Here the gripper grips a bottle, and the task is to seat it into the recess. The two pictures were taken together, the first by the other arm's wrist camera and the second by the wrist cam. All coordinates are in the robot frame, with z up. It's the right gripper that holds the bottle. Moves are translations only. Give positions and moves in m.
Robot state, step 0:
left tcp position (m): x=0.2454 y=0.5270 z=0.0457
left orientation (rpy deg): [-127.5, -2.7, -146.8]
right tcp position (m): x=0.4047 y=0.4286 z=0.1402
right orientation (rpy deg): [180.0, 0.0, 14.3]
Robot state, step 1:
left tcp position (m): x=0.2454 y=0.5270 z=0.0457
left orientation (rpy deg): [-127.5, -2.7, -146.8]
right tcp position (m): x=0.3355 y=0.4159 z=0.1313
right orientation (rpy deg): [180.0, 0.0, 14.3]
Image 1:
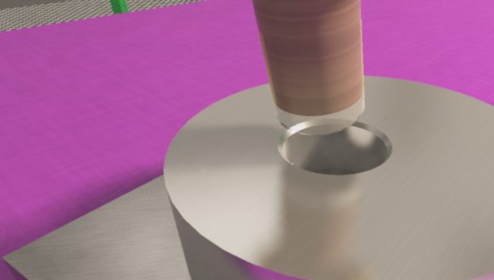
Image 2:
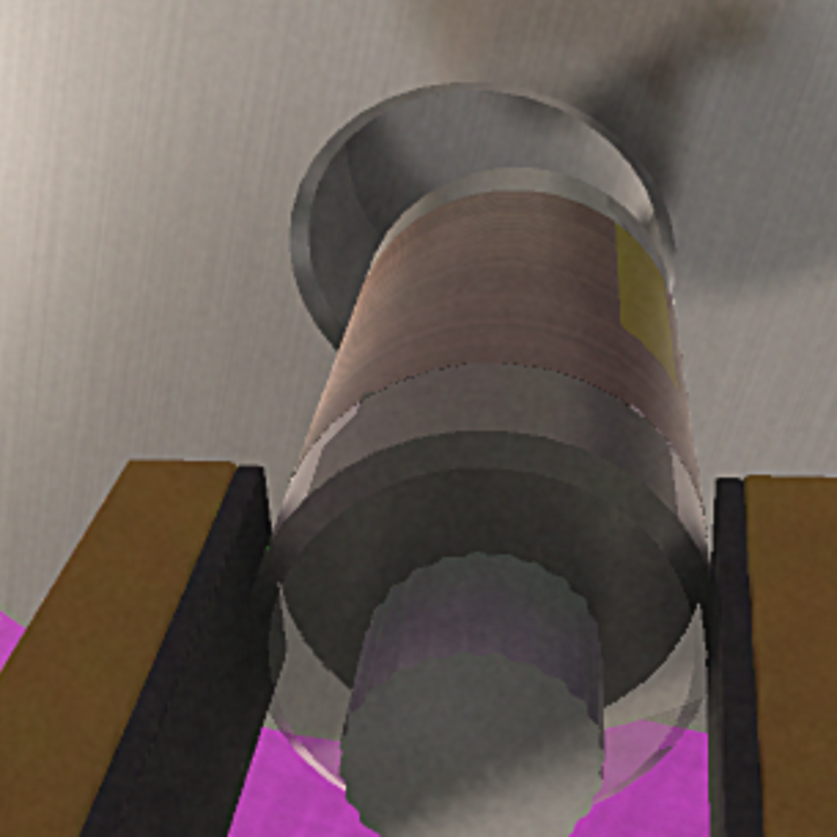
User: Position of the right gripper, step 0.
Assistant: x=0.4047 y=0.4286 z=0.1402

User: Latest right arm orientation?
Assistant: [180.0, 0.0, 14.3]

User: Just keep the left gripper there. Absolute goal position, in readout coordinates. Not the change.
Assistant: x=0.2454 y=0.5270 z=0.0457
